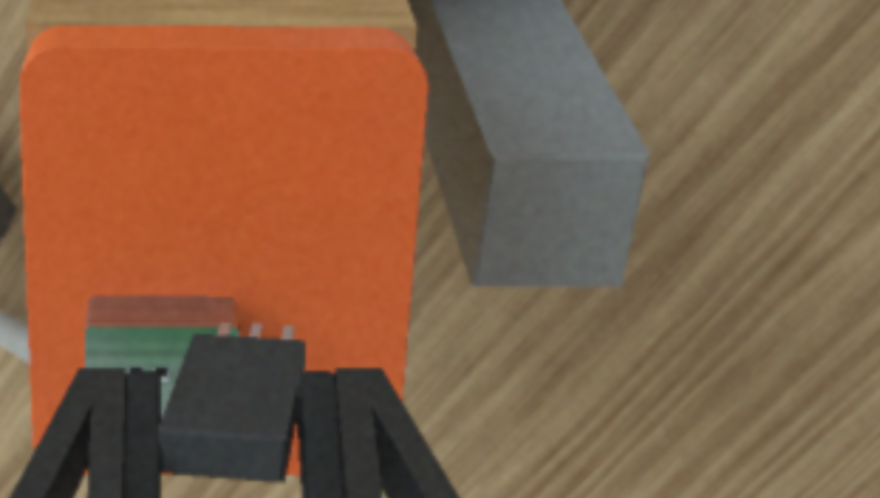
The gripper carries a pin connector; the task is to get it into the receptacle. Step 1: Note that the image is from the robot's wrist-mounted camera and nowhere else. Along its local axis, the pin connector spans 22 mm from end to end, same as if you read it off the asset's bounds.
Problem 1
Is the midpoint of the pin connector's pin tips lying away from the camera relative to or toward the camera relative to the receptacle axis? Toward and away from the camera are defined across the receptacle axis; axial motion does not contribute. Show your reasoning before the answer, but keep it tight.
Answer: Tip at (257, 328), receptacle at (161, 373)
Gap along the axis ≈ 26.5 mm
Pushed straight in, it lands at (241, 218)
Its miss has a component of 150.6 px toward the camera
Scale that way ≈ 9.37 px/mm
Offset = 150.6 / 9.37 = 16.1 mm
So: toward
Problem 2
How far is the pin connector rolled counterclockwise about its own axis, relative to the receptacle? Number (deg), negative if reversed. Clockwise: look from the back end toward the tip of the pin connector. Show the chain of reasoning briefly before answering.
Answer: Across its tip, its midline runs from (221, 326) to (293, 330)
Matched to the receptacle, that would run from (221, 325) to (293, 331)
So it's rolled about 1° counterclockwise
So: 1
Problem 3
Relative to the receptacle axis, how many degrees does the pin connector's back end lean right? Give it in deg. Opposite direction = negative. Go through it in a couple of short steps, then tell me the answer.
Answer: Tip at (257, 328)
20 mm back along its center line: (225, 441)
If it were straight, that would be at (273, 446)
The difference has a component of 48.0 px left
At about 14.67 px/mm, that's 48.0 / 14.67 = 3.3 mm
Its back end leans asin(3.3 / 20) = 9° that way, so its tip points right
So: -9
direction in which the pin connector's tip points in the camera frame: [0.16, -0.42, 0.90]
